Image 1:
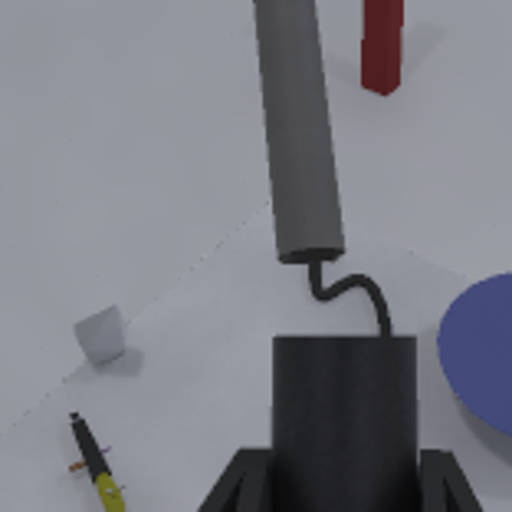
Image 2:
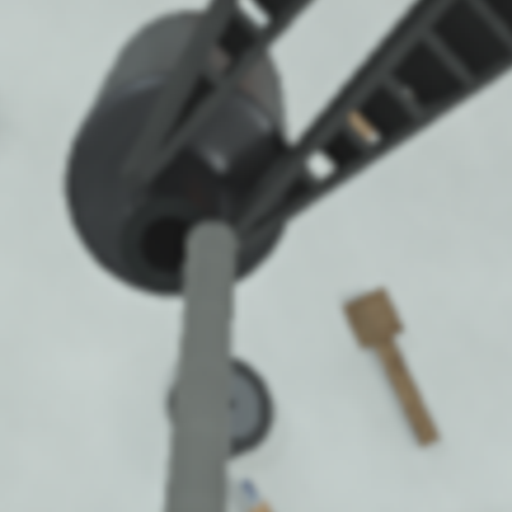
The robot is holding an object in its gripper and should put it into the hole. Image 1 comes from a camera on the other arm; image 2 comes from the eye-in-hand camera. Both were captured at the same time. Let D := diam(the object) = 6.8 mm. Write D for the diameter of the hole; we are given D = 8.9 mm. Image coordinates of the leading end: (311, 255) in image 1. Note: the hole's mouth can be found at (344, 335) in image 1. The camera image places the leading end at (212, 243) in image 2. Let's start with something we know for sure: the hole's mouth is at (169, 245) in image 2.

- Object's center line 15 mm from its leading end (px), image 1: (296, 113)
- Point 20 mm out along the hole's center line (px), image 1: (343, 142)
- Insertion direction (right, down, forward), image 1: [0.01, 0.96, -0.29]
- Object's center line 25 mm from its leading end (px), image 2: (206, 329)
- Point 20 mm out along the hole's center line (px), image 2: (162, 285)
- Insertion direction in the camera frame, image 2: [0.04, -0.40, 0.91]
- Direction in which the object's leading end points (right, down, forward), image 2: [0.05, -0.56, 0.83]
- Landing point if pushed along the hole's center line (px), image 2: (213, 229)
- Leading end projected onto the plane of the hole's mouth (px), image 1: (311, 335)
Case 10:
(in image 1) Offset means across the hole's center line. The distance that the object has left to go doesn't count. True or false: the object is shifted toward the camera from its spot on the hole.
True
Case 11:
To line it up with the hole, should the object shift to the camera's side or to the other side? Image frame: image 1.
the other side
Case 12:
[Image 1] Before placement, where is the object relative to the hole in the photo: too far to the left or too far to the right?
It's too far to the left.
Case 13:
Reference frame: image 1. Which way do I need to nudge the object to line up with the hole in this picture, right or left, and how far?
Right, 3.3 mm
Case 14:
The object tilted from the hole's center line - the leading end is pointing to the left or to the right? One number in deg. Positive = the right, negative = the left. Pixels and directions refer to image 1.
6
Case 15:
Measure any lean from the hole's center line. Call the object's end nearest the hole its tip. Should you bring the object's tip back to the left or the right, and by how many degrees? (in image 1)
The left, 6°
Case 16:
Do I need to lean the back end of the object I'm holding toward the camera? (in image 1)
Yes.
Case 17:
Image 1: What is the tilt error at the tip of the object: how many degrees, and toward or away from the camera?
8° toward the camera
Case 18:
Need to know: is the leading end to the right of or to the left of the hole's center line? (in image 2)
Right
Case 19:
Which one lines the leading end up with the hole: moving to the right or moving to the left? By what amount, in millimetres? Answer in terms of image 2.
6.2 mm left
